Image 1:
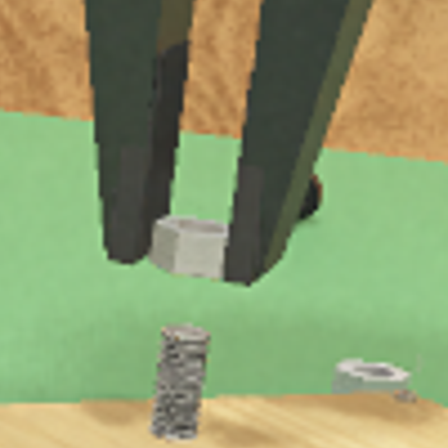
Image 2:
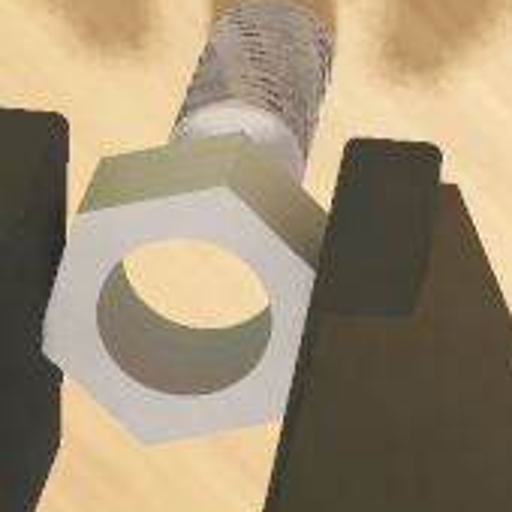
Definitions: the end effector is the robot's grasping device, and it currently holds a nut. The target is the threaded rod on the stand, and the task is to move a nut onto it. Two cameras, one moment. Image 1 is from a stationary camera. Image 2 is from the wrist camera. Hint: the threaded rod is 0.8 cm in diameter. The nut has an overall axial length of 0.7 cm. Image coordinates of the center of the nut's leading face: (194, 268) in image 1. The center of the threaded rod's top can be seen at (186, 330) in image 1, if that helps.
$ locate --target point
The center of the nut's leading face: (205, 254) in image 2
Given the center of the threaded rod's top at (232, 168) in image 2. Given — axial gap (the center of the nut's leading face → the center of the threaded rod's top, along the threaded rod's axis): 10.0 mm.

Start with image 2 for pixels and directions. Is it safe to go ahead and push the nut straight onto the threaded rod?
Yes. It's lined up and straight, so guide it straight on.
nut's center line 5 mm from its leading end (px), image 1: (198, 237)
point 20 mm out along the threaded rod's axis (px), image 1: (202, 206)
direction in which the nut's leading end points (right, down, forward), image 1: [-0.13, 0.97, 0.21]
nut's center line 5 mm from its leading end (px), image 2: (190, 300)
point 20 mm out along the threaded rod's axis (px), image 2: (172, 347)
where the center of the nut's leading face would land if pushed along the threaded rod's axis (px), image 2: (232, 171)
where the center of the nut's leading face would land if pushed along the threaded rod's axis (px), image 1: (186, 330)
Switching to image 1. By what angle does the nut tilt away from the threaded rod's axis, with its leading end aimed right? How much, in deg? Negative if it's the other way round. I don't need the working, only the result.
-0.1
